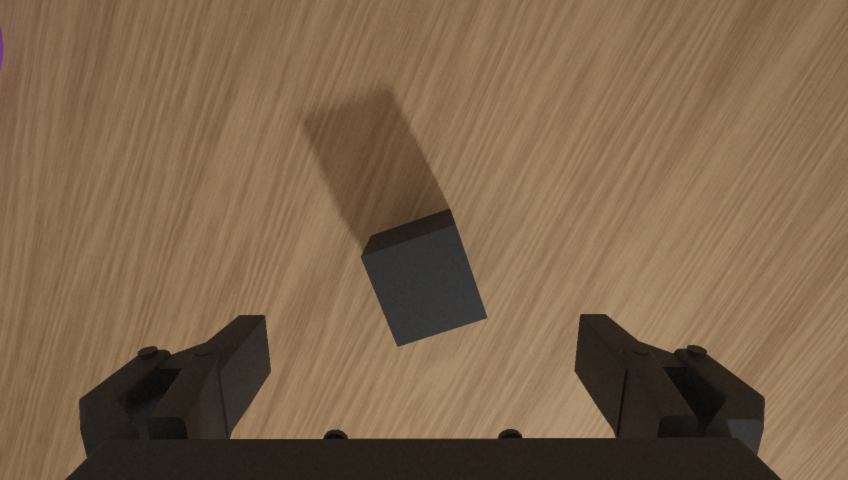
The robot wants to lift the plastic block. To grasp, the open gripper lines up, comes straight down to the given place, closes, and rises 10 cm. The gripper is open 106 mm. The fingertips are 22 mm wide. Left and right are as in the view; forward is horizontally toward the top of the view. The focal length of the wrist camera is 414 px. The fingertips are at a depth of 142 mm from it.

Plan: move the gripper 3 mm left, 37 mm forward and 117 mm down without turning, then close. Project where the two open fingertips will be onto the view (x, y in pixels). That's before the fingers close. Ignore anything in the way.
(328, 189) and (506, 189)

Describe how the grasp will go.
A finger catches its edge, and pushes it aside.
